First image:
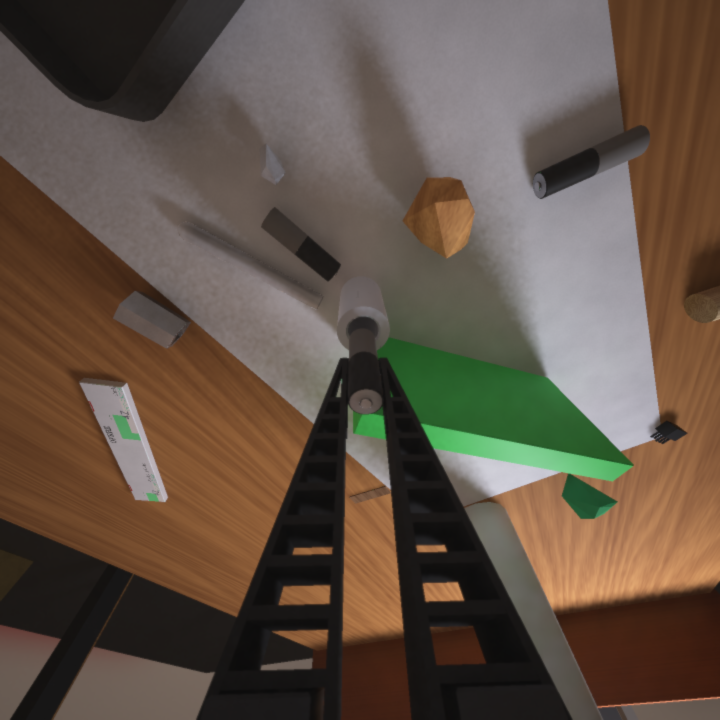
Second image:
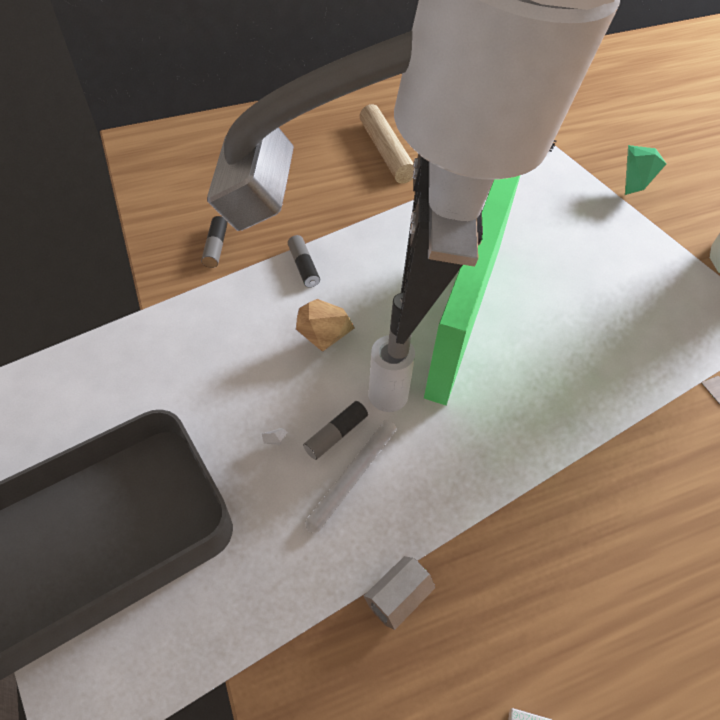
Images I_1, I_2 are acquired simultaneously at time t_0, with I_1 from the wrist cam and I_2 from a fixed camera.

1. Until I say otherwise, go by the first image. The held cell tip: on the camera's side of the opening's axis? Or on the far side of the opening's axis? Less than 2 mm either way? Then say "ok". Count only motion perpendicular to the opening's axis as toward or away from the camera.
far side
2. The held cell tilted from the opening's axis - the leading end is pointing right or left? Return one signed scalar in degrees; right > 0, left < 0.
0
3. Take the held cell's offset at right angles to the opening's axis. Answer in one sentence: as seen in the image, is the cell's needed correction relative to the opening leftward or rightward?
Its needed correction is rightward.
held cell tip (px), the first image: (362, 339)
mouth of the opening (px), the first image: (363, 331)
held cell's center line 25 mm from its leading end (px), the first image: (363, 365)
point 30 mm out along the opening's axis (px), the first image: (365, 361)
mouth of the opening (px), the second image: (393, 352)
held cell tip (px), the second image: (398, 350)
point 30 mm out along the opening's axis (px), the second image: (396, 324)
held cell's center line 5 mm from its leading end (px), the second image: (398, 345)
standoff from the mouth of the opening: 3.6 mm
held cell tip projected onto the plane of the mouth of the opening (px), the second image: (397, 353)
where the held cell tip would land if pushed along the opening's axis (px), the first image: (362, 336)
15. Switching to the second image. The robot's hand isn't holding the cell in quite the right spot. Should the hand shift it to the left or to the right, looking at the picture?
It should shift it to the left.
